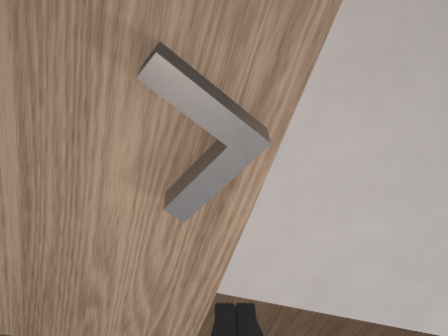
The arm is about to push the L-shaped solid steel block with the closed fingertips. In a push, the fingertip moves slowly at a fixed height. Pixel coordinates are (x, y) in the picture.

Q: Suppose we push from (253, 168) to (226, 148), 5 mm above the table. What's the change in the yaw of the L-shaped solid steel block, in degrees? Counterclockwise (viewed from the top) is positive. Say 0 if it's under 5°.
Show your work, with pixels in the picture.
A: In the picture, it goes mostly left.
The center of mass is at (205, 139). Projected to the push's height, it's at (205, 134).
The push's line passes through the center of mass.
Pushing left, through the center of mass, slides it with almost no turn.
Answer: 0
